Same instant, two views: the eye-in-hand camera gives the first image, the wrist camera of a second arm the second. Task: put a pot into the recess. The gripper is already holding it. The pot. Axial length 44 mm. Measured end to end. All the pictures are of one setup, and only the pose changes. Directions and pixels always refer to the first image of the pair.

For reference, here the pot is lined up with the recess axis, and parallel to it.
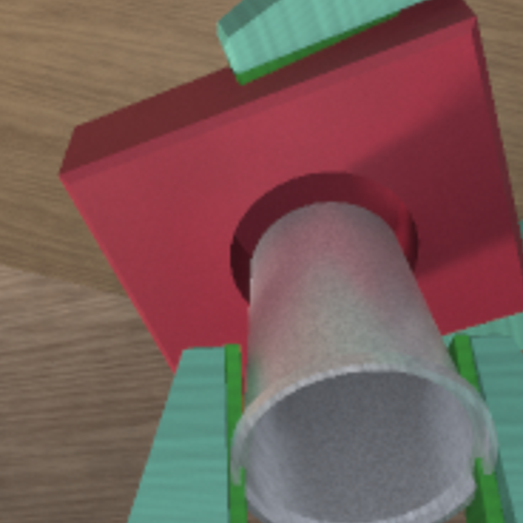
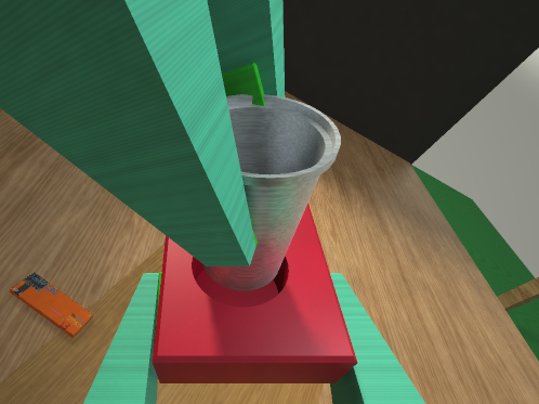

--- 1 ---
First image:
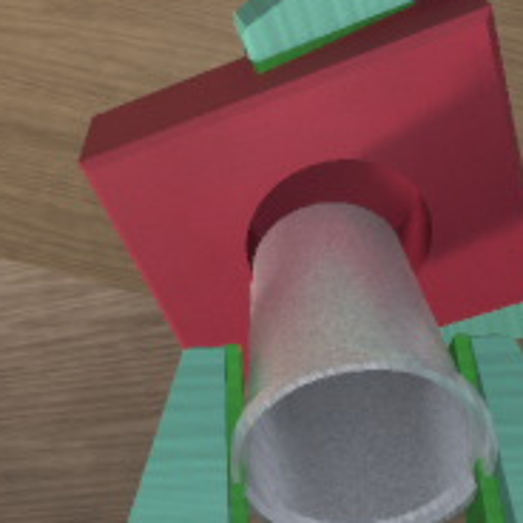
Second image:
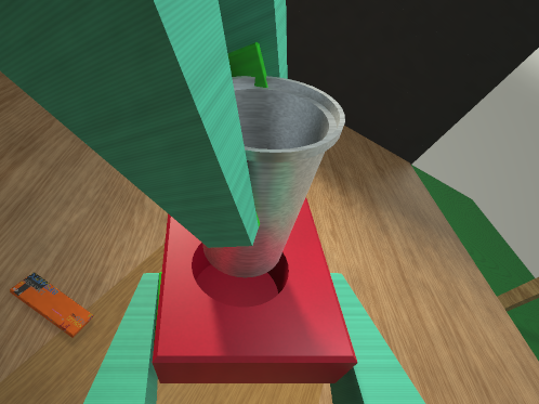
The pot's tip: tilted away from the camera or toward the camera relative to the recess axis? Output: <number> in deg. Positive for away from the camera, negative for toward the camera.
0
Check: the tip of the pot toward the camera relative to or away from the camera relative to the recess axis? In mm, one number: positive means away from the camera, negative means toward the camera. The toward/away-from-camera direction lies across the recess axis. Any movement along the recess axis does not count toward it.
0.1
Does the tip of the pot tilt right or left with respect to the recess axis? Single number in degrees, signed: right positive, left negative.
0
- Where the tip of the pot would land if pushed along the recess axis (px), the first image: (323, 247)

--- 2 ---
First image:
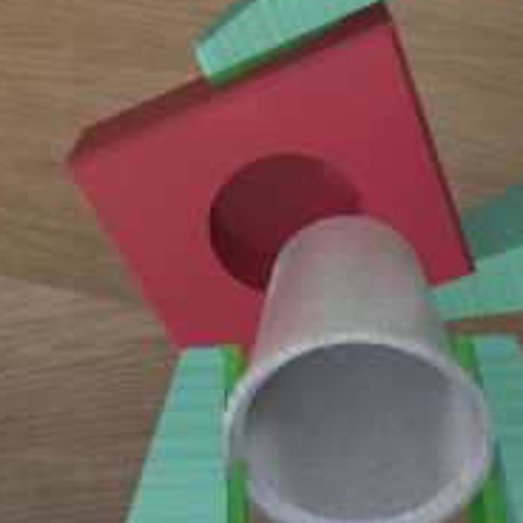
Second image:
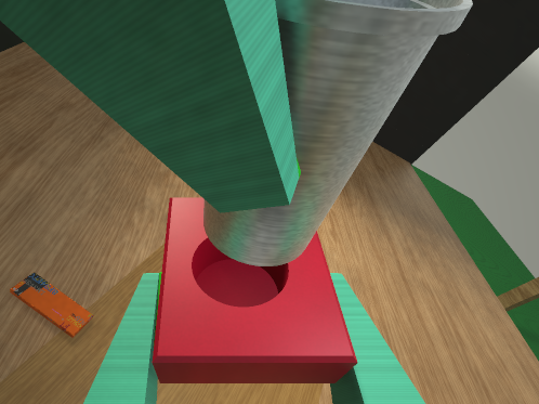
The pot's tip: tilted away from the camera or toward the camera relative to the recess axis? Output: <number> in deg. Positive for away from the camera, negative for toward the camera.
4
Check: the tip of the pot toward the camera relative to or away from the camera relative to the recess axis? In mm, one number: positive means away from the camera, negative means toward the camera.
-3.4
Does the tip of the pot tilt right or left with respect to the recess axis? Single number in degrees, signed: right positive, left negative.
3
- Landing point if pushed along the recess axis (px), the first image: (334, 208)

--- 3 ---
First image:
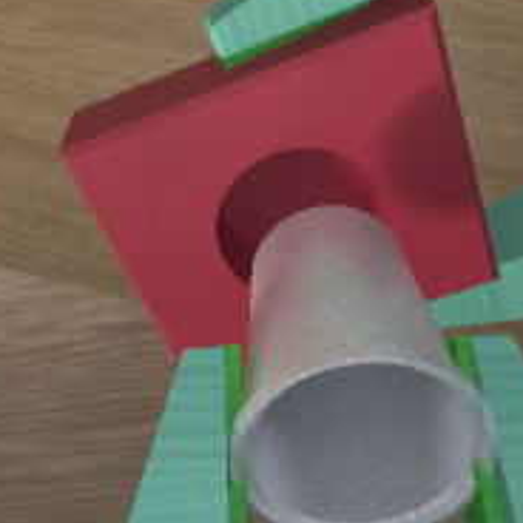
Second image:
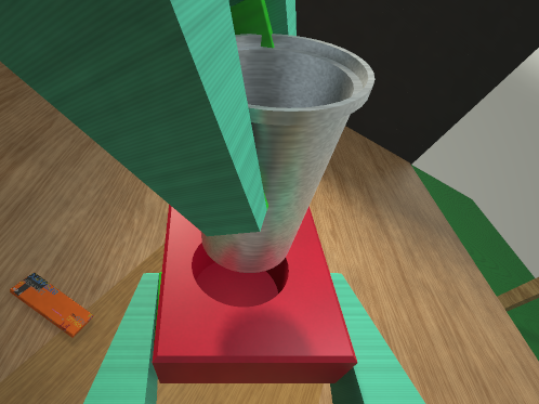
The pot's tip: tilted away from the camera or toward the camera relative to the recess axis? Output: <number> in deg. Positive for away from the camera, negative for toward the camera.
0
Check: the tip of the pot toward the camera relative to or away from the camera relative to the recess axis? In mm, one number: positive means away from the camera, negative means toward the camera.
-0.4
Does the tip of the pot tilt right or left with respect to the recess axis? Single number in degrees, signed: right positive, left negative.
0
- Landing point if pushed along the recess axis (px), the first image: (317, 224)
